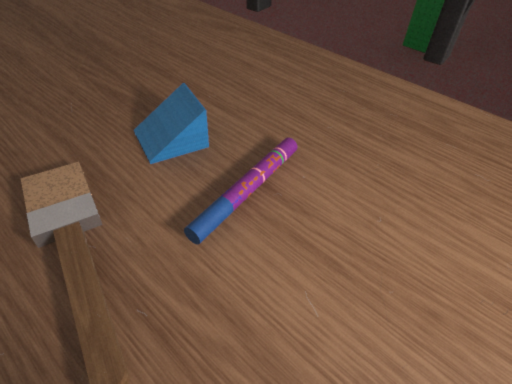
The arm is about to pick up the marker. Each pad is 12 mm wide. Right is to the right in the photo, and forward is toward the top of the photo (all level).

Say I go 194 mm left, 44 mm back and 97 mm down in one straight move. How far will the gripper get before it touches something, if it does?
All the way
